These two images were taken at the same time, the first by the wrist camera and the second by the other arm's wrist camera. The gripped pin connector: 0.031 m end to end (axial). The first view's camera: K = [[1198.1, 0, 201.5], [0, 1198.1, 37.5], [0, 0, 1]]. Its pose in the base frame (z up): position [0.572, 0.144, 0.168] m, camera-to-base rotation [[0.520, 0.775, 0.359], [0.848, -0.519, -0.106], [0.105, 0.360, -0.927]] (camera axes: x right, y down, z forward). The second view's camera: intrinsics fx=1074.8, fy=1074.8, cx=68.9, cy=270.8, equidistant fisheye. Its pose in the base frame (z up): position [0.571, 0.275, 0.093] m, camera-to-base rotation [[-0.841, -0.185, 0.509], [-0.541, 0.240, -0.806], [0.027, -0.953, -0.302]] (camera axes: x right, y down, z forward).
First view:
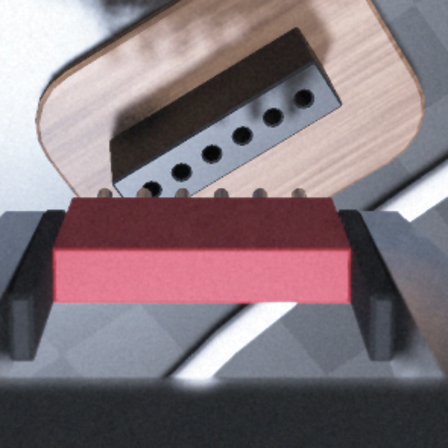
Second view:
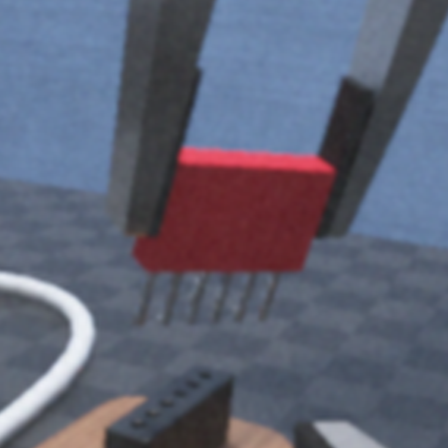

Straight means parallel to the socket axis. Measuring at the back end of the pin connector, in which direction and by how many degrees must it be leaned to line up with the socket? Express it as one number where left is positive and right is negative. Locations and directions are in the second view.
+12°

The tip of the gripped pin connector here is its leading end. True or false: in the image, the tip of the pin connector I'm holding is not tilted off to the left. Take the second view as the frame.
False

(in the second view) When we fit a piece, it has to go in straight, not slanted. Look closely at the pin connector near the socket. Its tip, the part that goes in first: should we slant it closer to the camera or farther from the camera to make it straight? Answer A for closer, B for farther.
A

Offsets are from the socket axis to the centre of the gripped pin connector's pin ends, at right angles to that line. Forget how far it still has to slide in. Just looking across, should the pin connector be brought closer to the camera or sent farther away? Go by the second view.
closer

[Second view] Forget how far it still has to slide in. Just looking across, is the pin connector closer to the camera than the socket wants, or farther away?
farther away

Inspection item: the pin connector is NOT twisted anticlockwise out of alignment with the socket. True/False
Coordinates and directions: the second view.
True

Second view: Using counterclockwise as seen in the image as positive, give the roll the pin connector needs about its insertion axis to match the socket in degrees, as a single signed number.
32
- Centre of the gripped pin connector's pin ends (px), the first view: [201, 195]
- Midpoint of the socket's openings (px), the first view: [227, 145]
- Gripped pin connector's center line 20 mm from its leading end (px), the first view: [201, 244]
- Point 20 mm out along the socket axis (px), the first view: [246, 215]
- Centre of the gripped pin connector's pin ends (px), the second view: [201, 321]
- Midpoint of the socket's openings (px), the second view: [173, 398]
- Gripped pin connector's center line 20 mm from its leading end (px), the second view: [233, 217]
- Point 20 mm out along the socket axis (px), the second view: [180, 289]
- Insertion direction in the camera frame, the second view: [-0.03, 0.95, 0.30]
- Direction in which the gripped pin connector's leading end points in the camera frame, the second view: [-0.21, 0.87, 0.44]
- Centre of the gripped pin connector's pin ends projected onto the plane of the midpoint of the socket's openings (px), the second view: [196, 392]
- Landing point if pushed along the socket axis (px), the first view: [192, 149]

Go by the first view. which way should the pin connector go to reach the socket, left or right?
right

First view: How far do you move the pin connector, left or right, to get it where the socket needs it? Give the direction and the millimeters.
5.0 mm right
